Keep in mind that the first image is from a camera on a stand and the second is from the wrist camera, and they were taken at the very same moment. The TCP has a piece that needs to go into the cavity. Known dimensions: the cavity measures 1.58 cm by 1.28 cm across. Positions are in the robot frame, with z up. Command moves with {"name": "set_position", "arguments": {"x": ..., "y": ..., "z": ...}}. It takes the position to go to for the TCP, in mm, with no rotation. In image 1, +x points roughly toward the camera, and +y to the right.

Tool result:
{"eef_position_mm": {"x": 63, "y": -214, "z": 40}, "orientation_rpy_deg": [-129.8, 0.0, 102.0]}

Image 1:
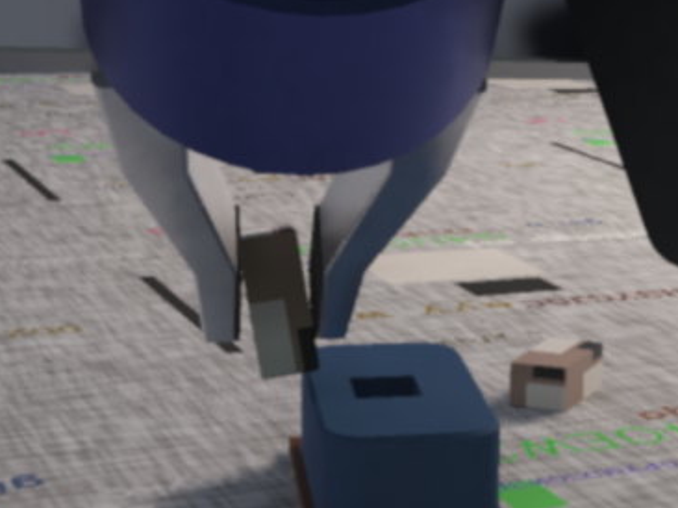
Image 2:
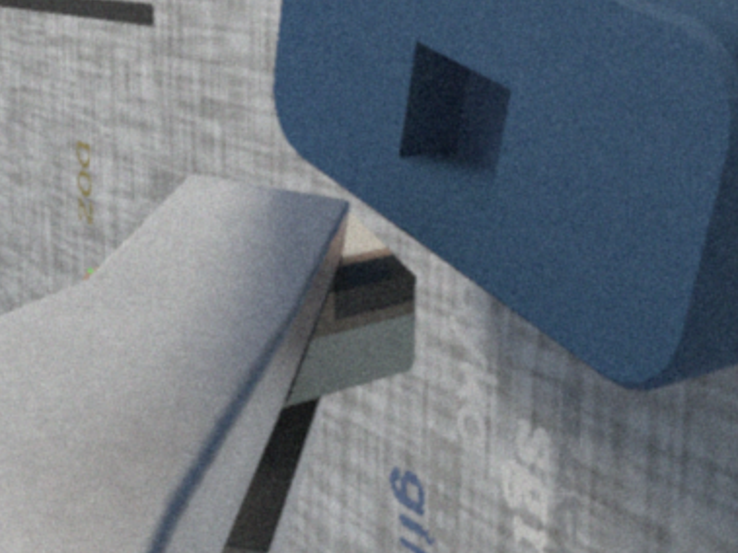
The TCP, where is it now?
{"x": 63, "y": -214, "z": 40}
